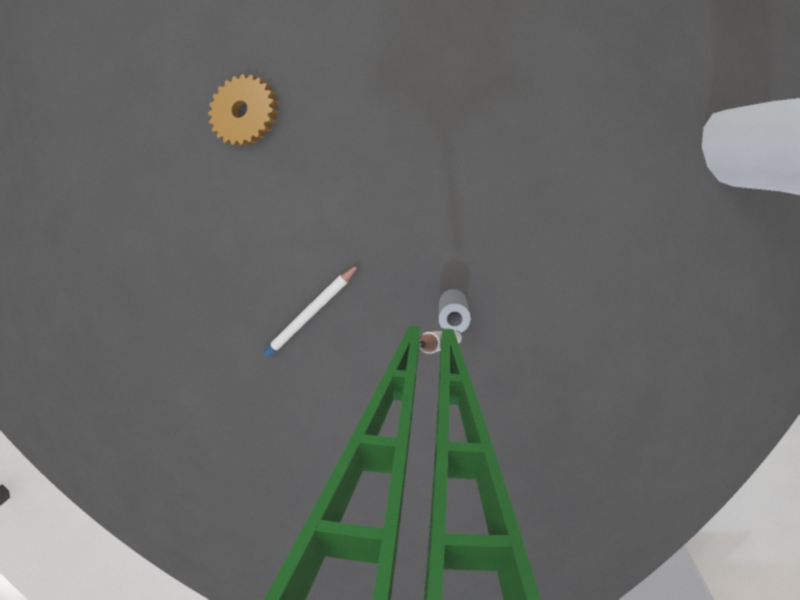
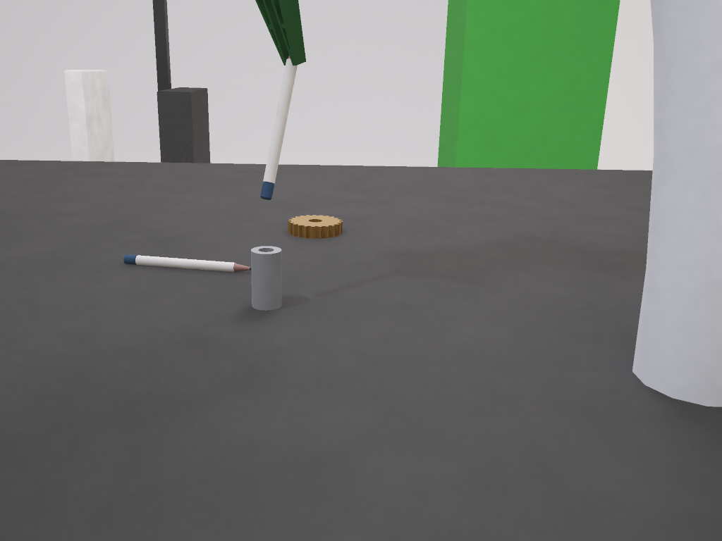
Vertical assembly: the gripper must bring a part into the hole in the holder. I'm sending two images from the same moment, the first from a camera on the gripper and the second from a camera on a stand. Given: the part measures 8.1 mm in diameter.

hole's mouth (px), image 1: [454, 319]
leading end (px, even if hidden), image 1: [456, 337]
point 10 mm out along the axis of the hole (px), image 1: [455, 323]
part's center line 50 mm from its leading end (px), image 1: [445, 339]
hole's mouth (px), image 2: [266, 249]
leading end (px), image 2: [265, 199]
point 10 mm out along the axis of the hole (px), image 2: [266, 236]
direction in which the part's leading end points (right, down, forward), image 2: [-0.18, 0.98, -0.03]
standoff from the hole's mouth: 36.5 mm
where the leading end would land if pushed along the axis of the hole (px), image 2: [266, 249]
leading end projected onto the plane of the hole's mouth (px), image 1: [454, 318]
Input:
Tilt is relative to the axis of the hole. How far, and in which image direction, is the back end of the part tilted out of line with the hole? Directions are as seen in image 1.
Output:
6.1° to the left
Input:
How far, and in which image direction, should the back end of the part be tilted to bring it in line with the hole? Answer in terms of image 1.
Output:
6.1° to the right
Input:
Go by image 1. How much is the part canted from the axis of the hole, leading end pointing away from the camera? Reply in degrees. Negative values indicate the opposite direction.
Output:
19.4
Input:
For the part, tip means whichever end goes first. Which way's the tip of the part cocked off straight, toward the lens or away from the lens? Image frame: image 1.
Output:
Away
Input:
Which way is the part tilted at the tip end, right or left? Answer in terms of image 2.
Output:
Left
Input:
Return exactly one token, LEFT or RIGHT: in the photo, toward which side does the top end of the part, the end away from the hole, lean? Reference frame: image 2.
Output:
RIGHT
